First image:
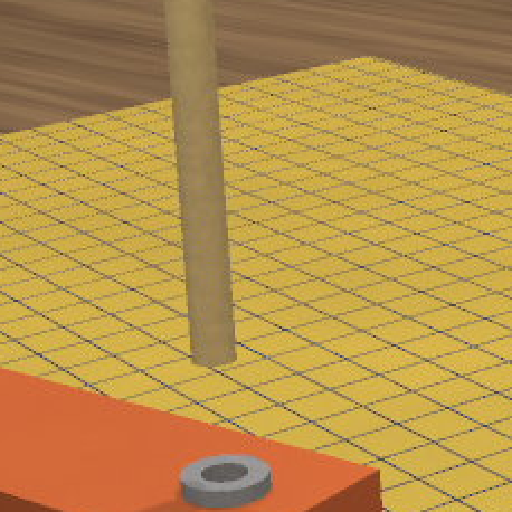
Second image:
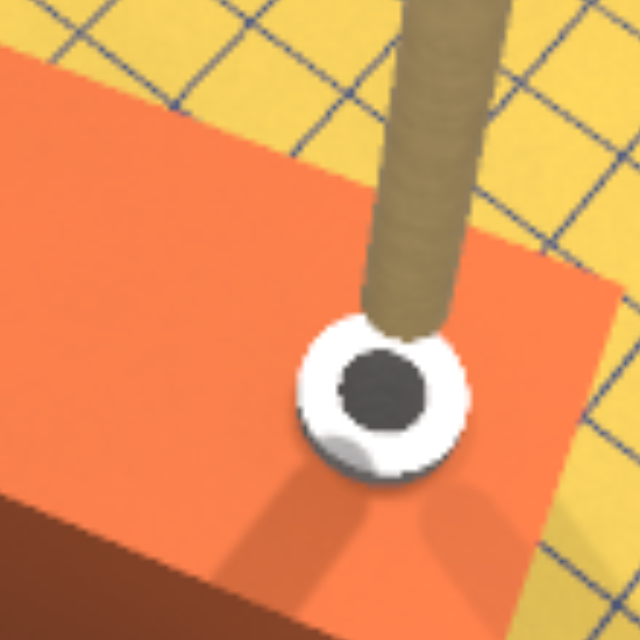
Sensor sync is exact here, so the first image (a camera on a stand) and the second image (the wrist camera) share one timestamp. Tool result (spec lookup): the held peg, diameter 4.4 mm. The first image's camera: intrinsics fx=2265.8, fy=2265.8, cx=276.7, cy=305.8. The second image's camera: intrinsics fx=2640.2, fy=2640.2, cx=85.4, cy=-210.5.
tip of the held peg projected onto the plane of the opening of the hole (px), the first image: [223, 472]
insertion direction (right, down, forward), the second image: [0.00, 0.56, 0.83]
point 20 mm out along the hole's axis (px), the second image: [425, 229]
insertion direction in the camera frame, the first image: [0.07, 0.94, 0.33]
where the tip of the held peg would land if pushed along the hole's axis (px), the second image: [381, 392]
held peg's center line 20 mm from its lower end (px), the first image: [199, 156]
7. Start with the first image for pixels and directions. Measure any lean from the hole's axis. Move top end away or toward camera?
toward
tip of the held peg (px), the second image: [405, 301]
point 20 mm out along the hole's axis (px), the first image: [207, 279]
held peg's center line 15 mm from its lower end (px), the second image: [433, 141]
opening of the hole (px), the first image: [224, 472]
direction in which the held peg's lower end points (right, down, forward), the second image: [0.01, 0.63, 0.78]
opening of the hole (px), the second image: [383, 391]
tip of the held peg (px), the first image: [214, 360]
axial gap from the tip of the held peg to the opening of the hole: 12 mm
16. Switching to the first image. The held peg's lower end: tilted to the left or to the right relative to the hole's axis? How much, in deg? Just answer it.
1° left
